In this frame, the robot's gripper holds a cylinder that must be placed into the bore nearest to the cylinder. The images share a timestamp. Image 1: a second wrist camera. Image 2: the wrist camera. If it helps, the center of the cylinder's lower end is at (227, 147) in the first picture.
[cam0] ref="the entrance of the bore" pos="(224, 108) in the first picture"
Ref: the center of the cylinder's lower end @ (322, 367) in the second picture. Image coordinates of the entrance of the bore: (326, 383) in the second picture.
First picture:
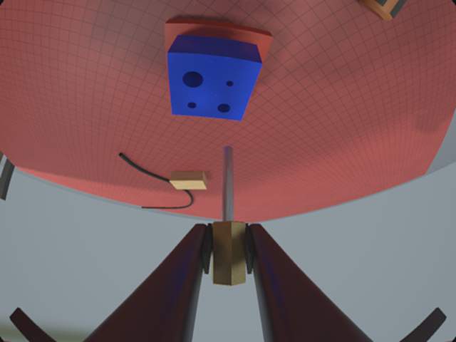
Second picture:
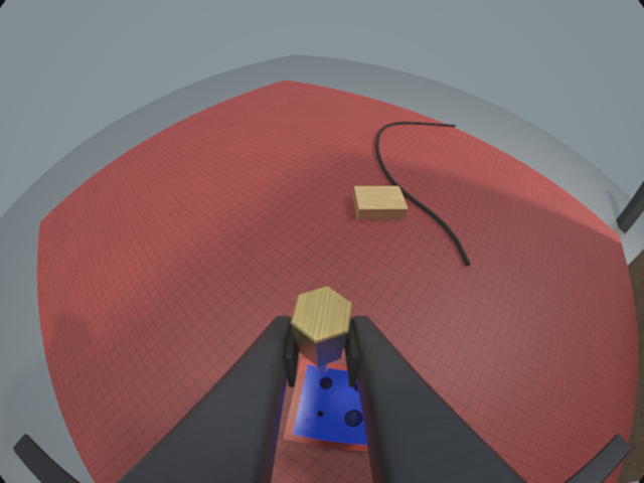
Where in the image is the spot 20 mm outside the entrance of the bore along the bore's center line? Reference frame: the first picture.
(223, 134)

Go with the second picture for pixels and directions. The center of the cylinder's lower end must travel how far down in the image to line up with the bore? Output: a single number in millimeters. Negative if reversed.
5.5

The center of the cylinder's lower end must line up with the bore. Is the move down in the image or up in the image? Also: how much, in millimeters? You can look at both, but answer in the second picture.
down, 5.5 mm

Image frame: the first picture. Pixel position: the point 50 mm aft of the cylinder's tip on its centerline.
(227, 241)

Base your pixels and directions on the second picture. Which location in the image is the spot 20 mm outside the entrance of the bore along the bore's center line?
(326, 379)

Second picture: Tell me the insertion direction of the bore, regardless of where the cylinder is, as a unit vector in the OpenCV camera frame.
[0.00, 0.63, 0.78]

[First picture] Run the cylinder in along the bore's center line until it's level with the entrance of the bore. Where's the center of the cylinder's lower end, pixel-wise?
(228, 114)

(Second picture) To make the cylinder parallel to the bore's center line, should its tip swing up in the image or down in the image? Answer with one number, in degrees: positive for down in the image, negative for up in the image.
-2

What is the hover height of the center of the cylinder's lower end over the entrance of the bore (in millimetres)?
25.5 mm

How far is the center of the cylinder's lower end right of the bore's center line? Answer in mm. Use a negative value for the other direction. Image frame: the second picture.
-2.4

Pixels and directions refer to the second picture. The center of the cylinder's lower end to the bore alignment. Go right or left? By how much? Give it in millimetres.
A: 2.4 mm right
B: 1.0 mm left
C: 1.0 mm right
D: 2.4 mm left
A

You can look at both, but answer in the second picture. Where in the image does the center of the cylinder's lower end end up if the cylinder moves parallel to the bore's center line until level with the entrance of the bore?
(321, 374)

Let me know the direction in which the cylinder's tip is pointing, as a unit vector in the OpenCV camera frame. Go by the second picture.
[0.00, 0.66, 0.75]
